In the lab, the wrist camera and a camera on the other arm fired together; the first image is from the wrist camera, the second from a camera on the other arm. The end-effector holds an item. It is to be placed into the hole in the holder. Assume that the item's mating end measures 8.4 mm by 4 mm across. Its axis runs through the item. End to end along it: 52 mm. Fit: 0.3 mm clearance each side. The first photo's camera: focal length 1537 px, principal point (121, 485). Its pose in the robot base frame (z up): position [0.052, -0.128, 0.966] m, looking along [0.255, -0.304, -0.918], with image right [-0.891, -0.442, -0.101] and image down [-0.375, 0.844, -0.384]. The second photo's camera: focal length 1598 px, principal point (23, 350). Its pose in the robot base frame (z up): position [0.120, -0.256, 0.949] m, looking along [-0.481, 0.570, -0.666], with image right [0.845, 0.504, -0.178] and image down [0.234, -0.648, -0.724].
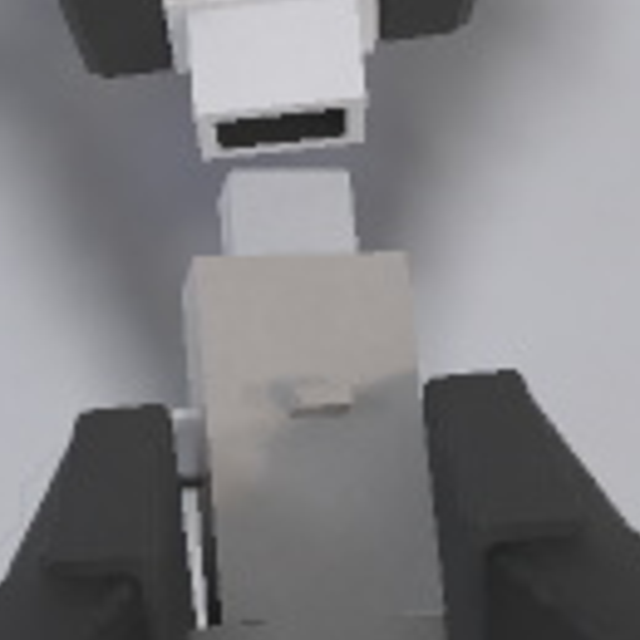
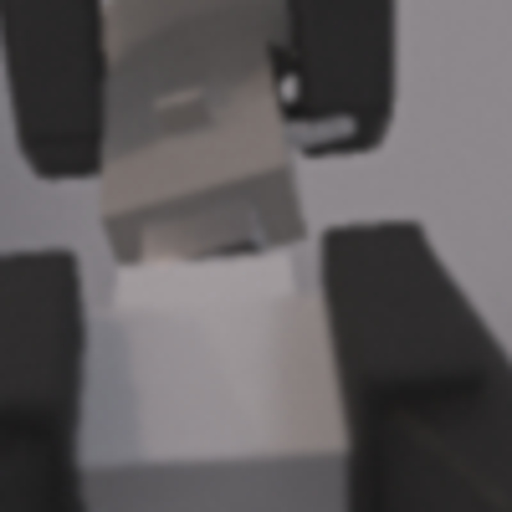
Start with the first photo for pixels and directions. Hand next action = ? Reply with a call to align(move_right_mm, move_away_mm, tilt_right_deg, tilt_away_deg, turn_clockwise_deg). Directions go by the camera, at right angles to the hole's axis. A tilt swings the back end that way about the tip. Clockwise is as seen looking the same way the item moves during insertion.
align(0.2, 0.0, 0, 1, -13)
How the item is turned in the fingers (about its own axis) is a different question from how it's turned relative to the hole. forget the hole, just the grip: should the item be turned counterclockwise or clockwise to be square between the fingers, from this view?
counterclockwise
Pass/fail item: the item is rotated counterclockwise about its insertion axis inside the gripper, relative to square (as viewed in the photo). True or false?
False
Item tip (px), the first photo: (282, 181)
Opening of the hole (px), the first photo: (281, 129)
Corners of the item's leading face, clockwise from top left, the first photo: (229, 170), (346, 168), (333, 192), (221, 194)
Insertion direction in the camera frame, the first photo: [-0.05, -0.97, 0.22]
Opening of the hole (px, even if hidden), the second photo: (206, 304)
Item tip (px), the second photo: (207, 275)
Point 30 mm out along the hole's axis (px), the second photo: (196, 117)
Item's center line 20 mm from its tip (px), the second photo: (198, 145)
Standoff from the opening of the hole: 3.9 mm
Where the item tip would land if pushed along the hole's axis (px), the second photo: (209, 304)
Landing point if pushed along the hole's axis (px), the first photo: (278, 129)
